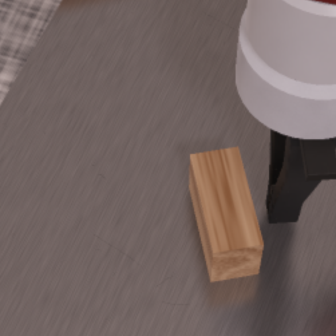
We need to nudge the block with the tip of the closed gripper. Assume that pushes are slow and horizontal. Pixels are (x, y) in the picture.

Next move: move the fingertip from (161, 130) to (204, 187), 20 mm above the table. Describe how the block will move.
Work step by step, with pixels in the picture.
In the picture, it goes mostly down.
The center of mass is at (224, 214).
The push's line passes through the center of mass.
Pushing down, through the center of mass, slides it with almost no turn.
Answer: It slides along with almost no turn.
